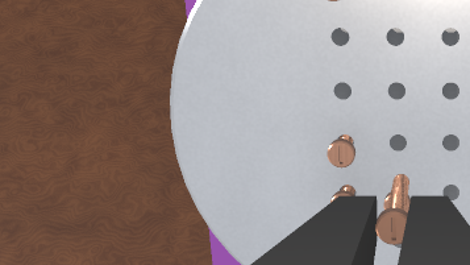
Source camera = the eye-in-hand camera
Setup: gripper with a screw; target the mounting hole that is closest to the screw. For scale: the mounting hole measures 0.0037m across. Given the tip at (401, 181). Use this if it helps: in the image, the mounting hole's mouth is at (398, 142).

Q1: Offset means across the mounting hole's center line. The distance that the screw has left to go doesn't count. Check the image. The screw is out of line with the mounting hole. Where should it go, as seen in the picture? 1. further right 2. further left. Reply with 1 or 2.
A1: 2

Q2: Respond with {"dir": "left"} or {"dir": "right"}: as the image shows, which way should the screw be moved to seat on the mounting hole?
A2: {"dir": "left"}

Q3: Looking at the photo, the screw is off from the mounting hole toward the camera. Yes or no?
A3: Yes

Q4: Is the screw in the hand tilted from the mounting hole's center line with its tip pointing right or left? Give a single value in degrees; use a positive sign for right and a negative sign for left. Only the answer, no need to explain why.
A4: 0
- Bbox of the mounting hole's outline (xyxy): [389, 134, 406, 151]
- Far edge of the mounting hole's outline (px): (396, 150)
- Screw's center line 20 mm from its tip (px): (394, 222)
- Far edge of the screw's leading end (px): (400, 188)
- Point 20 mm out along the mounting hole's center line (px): (392, 173)
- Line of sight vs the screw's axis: 20°

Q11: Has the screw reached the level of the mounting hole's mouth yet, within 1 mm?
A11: No
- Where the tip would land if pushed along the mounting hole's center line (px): (409, 129)
